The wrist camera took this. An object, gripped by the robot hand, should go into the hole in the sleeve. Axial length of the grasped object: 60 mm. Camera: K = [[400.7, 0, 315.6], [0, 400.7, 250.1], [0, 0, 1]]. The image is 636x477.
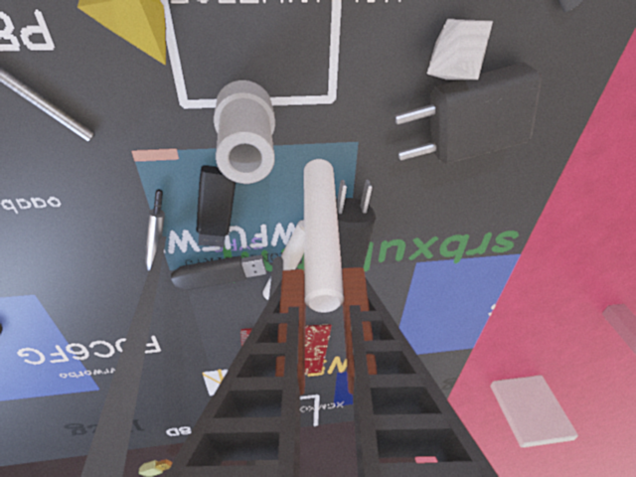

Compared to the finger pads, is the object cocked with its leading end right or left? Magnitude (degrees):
Left, 1°

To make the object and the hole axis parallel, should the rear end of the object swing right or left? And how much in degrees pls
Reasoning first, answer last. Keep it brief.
Leading end at [318, 169]
50 mm back along its center line: [323, 275]
If it were straight, that would be at [343, 262]
The difference has a component of 21.1 px left
At about 3.48 px/mm, that's 21.1 / 3.48 = 6.1 mm
Its rear end leans asin(6.1 / 50) = 7° that way, so its leading end points right
=> Right, 7°

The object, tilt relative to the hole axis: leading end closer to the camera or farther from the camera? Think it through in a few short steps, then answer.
Leading end at [318, 169]
50 mm back along its center line: [323, 275]
If it were straight, that would be at [343, 262]
The difference has a component of 11.1 px farther from the camera
At about 2.42 px/mm, that's 11.1 / 2.42 = 4.6 mm
Its rear end leans asin(4.6 / 50) = 5° that way, so its leading end points closer to the camera
=> Closer

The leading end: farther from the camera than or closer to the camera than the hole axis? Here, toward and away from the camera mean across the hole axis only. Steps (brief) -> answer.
Leading end at [318, 169], hole at [245, 159]
Gap along the axis ≈ 1.8 mm
Pushed straight in, it lands at [317, 167]
Its miss has a component of 17.4 px farther from the camera
Scale that way ≈ 2.4 px/mm
Offset = 17.4 / 2.4 = 7.2 mm
=> Farther

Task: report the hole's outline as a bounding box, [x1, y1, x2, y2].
[228, 144, 262, 173]

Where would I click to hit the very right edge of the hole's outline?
[262, 157]

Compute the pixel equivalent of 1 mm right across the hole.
2.8

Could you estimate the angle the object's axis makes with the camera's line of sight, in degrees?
37°

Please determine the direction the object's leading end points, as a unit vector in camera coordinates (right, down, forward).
[-0.02, -0.75, 0.66]

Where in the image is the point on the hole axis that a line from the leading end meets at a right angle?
[245, 161]
